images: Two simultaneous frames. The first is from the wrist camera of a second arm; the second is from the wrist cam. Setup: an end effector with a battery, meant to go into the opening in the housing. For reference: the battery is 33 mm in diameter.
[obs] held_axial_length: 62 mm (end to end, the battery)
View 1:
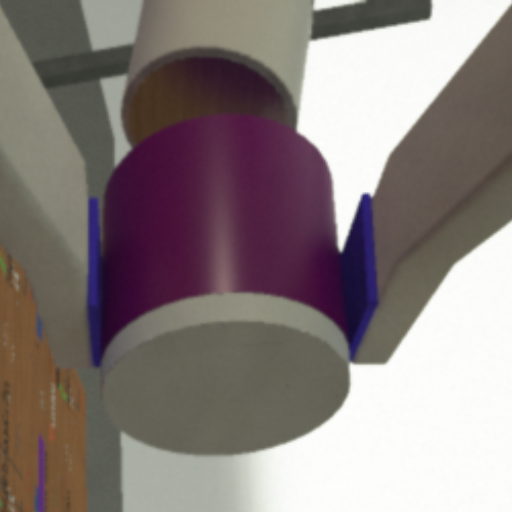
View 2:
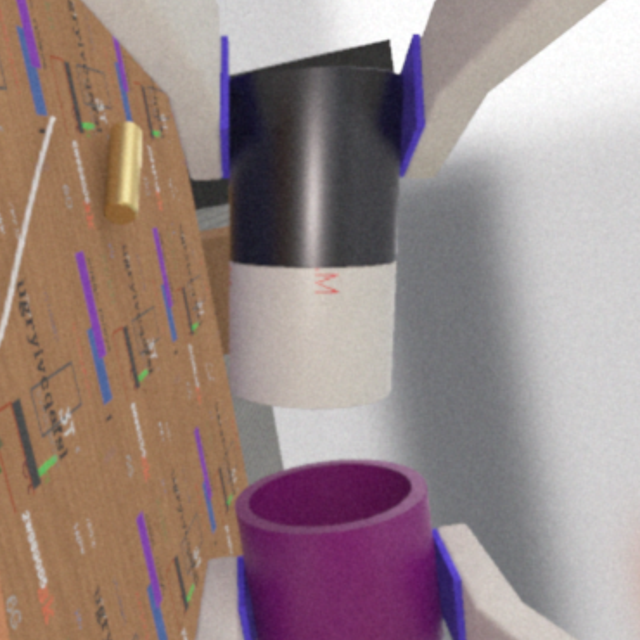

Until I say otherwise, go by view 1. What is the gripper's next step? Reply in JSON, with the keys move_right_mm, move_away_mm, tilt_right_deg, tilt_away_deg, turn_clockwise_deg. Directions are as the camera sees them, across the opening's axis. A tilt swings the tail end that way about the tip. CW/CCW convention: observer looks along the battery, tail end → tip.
{"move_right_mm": 1.1, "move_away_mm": -3.2, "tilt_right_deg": -9, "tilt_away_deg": 0, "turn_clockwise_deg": 0}
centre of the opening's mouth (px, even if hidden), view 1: (217, 207)
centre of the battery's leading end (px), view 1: (208, 126)
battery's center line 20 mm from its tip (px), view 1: (222, 44)
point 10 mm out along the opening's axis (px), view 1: (215, 162)
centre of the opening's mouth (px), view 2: (328, 492)
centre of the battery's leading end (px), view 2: (309, 388)
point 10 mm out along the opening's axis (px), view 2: (322, 447)
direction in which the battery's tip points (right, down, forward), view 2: [0.01, 0.97, 0.22]
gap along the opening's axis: 22 mm
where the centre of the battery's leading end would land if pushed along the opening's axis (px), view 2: (323, 487)
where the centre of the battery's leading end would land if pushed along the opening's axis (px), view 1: (211, 221)
